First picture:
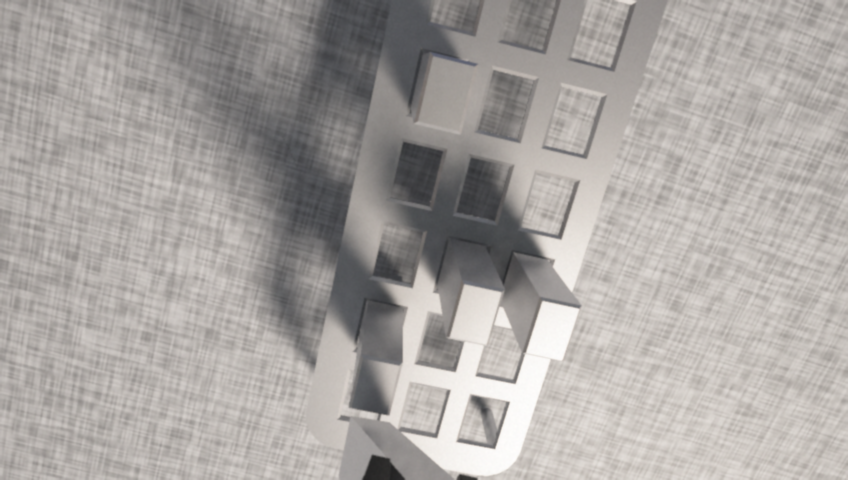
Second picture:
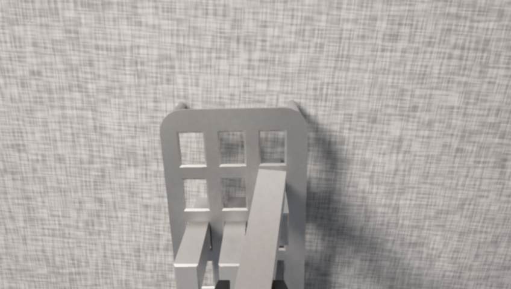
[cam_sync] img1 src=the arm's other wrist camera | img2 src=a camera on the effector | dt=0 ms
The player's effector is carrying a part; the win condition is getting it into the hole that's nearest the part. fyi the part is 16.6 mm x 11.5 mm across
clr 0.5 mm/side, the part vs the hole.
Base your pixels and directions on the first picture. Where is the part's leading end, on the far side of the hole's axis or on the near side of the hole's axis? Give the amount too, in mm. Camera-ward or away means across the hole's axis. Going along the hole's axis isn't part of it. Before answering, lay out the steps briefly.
The first picture: leading end at [363, 448], hole at [363, 398]
The second picture: leading end at [272, 182], hole at [272, 148]
Let g be the gap along the axis, d the offset away from the first picture's camera, and s the offset to the right in the first picture
s ≈ 1.7 mm
In the first picture it looks 13.5 mm out along the axis: 0.51 g + 0.86 d - 0.01 s = 13.5
In the second picture it looks 14.6 mm out along the axis: 0.33 g - 0.94 d + 0.01 s = 14.6
Solving: g = 33.1 mm, d = -3.9 mm
Answer: 3.9 mm to the near side

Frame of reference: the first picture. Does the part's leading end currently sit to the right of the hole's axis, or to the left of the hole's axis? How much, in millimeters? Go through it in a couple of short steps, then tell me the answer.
Leading end at [363, 448], hole at [363, 398]
Gap along the axis ≈ 32.8 mm
Pushed straight in, it lands at [369, 388]
Its miss has a component of 5.1 px right
Scale that way ≈ 2.98 px/mm
Offset = 5.1 / 2.98 = 1.7 mm
Answer: 1.7 mm right

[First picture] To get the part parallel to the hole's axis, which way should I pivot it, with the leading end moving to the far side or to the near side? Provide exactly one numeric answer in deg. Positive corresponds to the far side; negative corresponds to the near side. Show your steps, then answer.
Leading end at [363, 448]
10 mm back along its center line: [370, 456]
If it were straight, that would be at [361, 470]
The difference has a component of 12.2 px to the near side
At about 3.2 px/mm, that's 12.2 / 3.2 = 3.8 mm
Its tail end leans asin(3.8 / 10) = 22° that way, so its leading end points to the far side
Answer: -22

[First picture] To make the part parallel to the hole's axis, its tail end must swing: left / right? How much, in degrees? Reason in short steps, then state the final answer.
Leading end at [363, 448]
10 mm back along its center line: [370, 456]
If it were straight, that would be at [361, 470]
The difference has a component of 7.5 px right
At about 3.74 px/mm, that's 7.5 / 3.74 = 2.0 mm
Its tail end leans asin(2.0 / 10) = 12° that way, so its leading end points left
Answer: 12° left

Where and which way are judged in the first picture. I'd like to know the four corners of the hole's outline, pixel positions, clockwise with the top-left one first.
[350, 372], [387, 379], [375, 424], [340, 417]

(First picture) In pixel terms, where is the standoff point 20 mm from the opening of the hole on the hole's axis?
[359, 433]

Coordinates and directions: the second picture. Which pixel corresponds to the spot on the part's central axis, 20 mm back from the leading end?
[266, 219]

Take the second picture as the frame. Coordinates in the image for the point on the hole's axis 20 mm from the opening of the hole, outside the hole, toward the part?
[274, 162]

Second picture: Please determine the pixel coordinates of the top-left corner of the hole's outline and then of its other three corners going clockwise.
[260, 132], [284, 131], [284, 163], [260, 164]

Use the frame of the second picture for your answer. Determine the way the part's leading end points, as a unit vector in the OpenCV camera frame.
[0.16, -0.68, 0.72]

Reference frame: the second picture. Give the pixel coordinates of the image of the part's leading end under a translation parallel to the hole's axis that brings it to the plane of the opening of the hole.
[270, 155]
